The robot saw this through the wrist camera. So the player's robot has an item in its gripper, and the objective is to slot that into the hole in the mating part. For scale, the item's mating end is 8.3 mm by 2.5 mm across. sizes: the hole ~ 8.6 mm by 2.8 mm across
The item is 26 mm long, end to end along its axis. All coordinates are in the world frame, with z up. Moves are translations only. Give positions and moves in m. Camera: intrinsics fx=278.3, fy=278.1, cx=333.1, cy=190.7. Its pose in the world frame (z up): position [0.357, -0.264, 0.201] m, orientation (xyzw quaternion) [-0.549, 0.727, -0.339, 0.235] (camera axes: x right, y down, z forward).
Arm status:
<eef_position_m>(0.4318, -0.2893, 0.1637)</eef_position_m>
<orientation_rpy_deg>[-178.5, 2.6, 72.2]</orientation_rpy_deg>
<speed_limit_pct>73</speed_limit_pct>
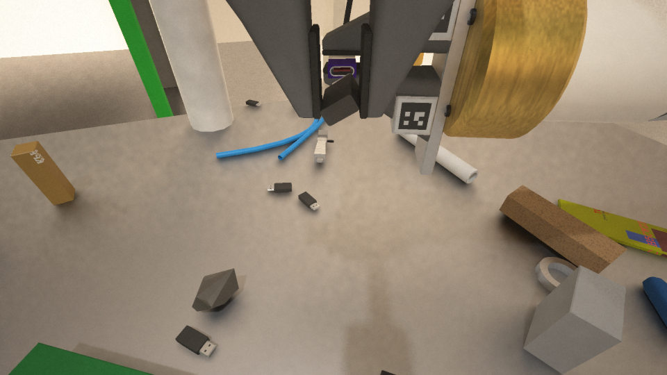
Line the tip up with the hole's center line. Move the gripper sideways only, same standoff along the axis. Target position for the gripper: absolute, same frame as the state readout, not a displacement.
(0.4318, -0.2893, 0.1636)
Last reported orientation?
[-178.5, 2.6, 72.2]
